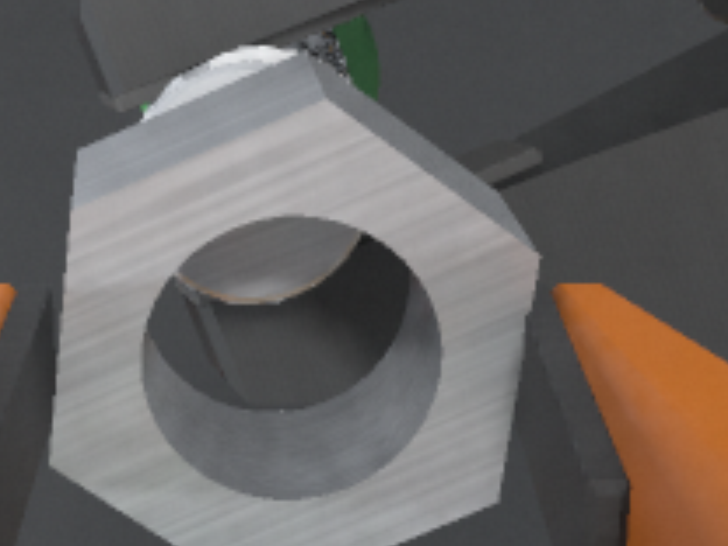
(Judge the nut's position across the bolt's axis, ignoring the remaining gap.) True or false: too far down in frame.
True

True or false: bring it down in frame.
False

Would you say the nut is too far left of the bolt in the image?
No

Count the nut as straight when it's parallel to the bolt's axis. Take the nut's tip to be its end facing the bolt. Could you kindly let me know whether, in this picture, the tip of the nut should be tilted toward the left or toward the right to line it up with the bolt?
The tip should be tilted toward the right.

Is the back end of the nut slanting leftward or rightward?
It slants rightward.

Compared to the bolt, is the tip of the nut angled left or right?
Left.

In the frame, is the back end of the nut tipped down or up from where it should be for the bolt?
down

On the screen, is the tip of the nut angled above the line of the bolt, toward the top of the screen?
Yes

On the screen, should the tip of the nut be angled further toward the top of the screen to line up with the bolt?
No
